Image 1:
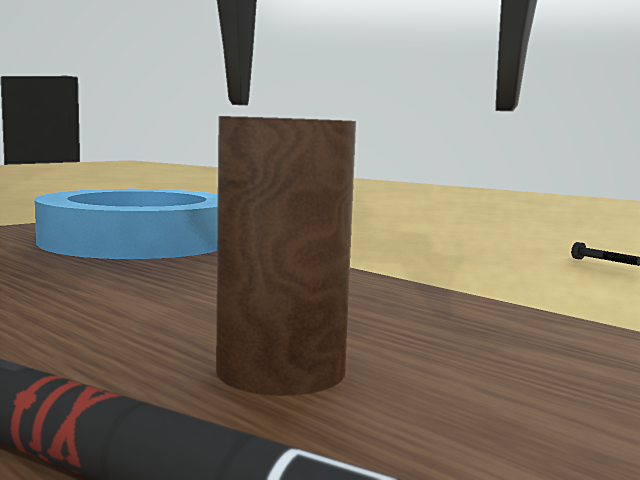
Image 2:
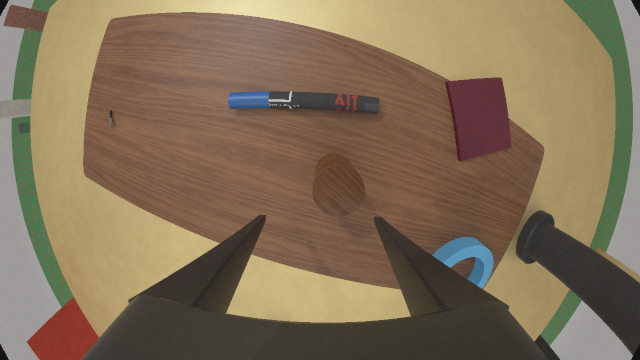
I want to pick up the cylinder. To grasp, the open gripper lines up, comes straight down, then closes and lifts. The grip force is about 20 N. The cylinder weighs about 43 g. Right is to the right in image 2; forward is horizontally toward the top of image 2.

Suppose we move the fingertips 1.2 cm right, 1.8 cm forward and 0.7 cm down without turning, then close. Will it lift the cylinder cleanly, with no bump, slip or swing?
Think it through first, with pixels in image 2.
Open fingertips: [283, 189] and [389, 191]
Their height above the table: 6.7 cm
Way in: clear.
The fingers overlap it by 0.3 cm from their tips.
Width at the pads: 3.6 cm
Once gripped, the pads press on it head-on.
Weight: about 43 g
Center of mass: [335, 179], 0.1 cm horizontally from the middle of where it's gripped
The pads can hold that.
Answer: Yes.
